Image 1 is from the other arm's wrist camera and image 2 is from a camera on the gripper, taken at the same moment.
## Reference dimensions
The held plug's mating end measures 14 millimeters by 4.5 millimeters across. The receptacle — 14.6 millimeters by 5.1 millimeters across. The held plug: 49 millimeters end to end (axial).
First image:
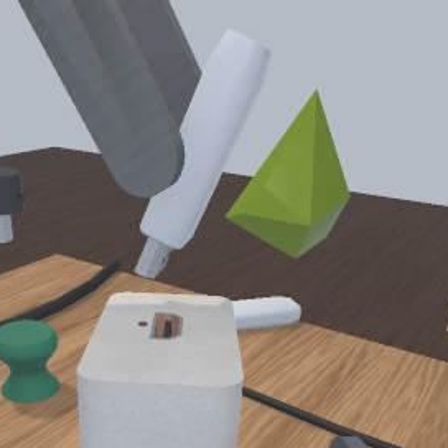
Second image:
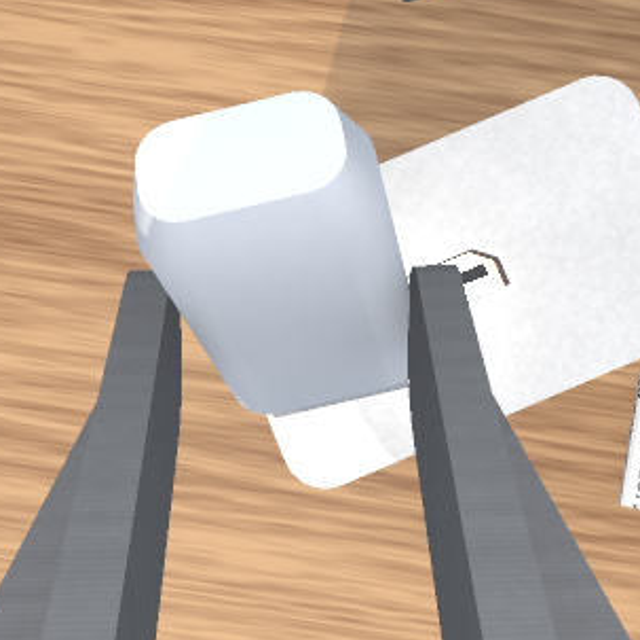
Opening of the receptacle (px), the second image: (439, 288)
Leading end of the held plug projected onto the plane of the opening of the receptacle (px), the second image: (342, 379)
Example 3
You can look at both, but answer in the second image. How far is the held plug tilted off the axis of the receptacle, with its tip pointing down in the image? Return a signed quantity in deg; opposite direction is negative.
+21.8
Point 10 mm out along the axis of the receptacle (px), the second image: (441, 286)
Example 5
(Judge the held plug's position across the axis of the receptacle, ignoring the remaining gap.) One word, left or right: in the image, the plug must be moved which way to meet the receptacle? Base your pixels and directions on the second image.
right
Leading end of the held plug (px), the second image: (338, 382)
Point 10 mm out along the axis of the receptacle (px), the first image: (168, 280)
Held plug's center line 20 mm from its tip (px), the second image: (305, 308)
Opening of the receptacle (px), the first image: (167, 325)
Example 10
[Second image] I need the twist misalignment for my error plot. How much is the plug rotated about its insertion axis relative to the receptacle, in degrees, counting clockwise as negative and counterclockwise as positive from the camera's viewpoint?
-10.0°
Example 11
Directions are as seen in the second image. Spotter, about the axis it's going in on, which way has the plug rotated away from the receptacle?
Clockwise
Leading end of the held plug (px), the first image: (150, 269)
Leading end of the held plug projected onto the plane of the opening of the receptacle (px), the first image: (149, 304)
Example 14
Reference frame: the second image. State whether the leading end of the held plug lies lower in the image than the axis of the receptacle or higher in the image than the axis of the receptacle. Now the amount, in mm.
9.8 mm lower
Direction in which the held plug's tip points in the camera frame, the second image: [0.14, 0.47, 0.87]
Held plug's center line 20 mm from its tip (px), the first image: (186, 186)
